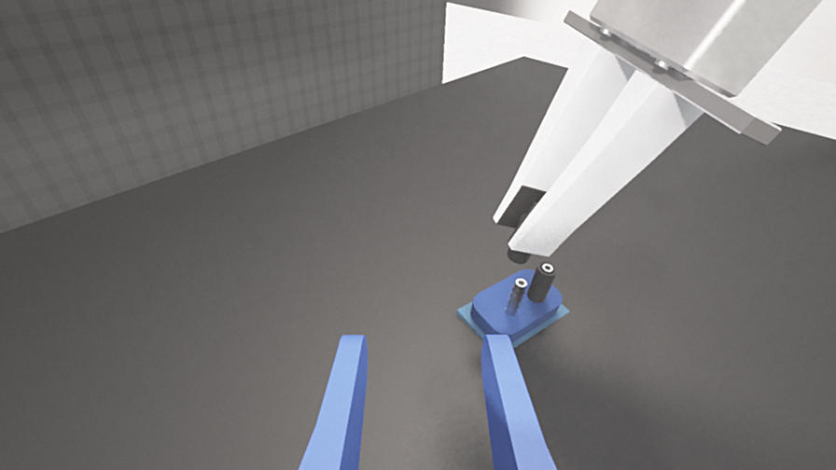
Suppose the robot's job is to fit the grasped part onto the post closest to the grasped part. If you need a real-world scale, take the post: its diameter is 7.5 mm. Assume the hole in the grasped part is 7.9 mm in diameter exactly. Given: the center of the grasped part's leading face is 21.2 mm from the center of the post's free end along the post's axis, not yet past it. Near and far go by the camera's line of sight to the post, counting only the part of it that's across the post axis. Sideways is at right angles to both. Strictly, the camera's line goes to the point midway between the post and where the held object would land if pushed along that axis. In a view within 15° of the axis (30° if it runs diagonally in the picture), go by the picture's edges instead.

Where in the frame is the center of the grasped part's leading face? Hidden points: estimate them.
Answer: (517, 255)

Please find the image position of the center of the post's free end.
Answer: (521, 282)

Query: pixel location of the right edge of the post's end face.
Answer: (526, 284)

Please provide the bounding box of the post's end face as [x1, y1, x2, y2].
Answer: [516, 278, 526, 286]

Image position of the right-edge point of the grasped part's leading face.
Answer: (528, 259)

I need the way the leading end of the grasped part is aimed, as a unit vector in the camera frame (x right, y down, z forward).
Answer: [-0.09, 0.67, 0.73]

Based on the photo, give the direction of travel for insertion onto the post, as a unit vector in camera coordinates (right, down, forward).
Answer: [-0.07, 0.73, 0.68]

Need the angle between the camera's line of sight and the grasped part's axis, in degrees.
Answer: 44°

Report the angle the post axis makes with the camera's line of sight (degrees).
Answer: 44°

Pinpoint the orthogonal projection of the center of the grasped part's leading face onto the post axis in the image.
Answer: (531, 256)

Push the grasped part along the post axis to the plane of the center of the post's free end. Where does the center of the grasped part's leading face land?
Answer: (508, 282)

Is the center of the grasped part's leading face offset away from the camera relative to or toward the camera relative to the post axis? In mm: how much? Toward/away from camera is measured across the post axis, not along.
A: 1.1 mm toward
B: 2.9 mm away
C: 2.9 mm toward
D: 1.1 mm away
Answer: C

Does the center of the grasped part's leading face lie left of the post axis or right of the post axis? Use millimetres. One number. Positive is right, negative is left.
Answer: -6.3

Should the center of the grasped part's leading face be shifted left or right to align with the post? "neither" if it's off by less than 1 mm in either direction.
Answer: right
